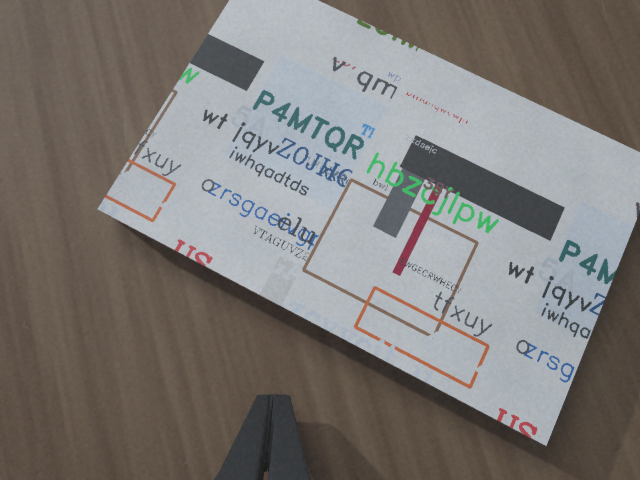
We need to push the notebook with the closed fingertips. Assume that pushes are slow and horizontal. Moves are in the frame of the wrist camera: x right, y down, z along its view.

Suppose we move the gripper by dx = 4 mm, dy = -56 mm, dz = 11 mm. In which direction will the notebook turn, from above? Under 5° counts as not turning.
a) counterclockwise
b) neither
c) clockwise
c
